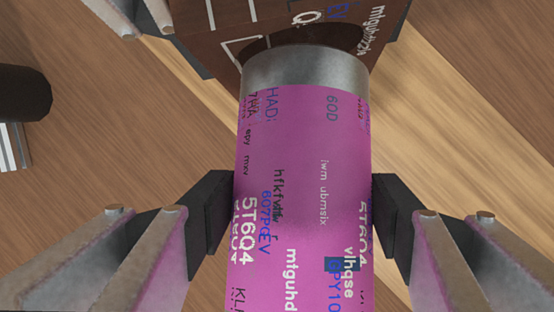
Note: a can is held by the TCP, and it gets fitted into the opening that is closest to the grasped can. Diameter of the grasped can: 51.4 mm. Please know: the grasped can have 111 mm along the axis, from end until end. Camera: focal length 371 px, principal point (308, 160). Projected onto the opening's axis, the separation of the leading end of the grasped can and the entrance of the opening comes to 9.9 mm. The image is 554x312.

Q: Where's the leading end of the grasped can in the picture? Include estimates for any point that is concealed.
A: (305, 75)
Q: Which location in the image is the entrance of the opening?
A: (302, 53)
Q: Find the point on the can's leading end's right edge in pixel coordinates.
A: (363, 73)
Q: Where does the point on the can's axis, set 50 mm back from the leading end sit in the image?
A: (302, 196)
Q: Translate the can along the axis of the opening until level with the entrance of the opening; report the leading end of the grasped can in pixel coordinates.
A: (300, 51)
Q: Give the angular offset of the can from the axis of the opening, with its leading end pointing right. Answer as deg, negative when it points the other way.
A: 11.7
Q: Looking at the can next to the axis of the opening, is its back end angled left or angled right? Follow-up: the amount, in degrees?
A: left, 11.7 degrees
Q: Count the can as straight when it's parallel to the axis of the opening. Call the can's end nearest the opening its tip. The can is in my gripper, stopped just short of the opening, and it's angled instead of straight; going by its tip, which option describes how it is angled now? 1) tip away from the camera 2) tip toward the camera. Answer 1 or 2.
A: 1
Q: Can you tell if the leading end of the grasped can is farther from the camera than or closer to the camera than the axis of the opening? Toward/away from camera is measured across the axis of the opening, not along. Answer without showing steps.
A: closer
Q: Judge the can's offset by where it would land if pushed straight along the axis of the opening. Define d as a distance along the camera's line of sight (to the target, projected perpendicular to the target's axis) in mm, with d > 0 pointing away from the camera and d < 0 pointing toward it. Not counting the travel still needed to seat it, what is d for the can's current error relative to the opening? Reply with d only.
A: -3.1
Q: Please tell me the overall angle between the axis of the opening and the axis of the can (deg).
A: 16.5 degrees
